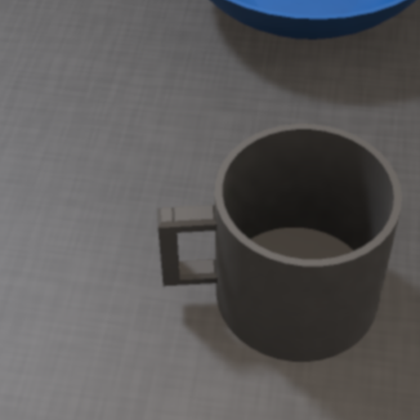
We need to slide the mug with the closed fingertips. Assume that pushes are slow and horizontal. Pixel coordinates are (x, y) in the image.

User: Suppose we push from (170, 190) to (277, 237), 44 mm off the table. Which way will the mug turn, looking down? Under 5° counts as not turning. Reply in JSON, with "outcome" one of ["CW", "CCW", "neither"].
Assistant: {"outcome": "neither"}

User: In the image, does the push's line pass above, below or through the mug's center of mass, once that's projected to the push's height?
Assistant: Through it

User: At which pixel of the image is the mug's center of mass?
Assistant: (289, 253)

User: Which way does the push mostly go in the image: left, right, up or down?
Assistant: right
